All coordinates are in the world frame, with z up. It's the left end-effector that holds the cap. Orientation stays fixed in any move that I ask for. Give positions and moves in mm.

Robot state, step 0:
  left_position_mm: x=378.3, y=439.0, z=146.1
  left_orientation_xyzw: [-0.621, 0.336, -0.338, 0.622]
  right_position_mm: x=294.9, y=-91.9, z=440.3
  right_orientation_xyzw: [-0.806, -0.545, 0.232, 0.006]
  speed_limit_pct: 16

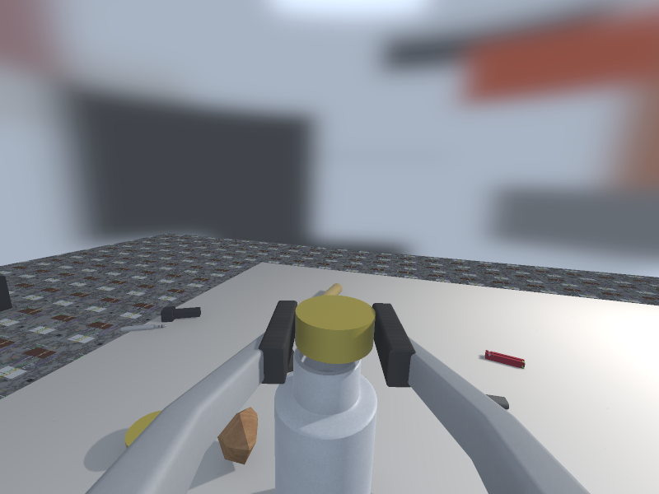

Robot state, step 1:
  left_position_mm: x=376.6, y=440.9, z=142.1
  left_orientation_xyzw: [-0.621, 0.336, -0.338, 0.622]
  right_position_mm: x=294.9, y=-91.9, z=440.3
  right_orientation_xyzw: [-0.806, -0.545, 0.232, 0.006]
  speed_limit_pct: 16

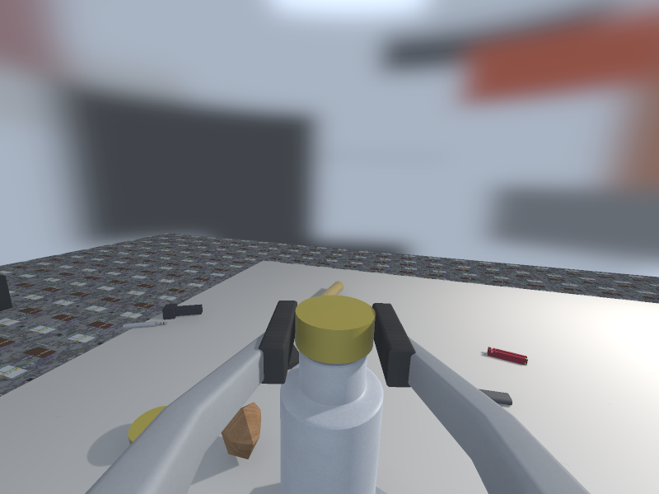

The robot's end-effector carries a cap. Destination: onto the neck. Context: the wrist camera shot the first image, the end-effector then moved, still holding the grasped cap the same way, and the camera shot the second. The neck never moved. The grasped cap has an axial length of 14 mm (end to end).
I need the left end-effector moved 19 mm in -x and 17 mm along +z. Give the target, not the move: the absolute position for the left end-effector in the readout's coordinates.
x=357.6, y=440.9, z=159.1
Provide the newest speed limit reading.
16%
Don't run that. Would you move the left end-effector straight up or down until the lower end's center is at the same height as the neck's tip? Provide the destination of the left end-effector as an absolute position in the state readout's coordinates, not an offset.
x=376.6, y=440.9, z=139.8
